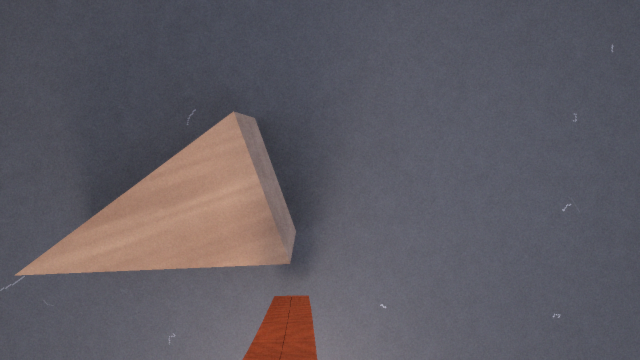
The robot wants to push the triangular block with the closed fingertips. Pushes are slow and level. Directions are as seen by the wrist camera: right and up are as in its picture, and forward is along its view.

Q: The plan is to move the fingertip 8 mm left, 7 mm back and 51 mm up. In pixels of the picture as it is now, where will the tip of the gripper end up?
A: (272, 185)

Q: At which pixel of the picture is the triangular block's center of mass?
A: (198, 206)

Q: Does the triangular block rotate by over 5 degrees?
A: Yes

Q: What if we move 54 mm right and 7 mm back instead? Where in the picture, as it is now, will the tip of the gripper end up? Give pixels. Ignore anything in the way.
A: (418, 308)
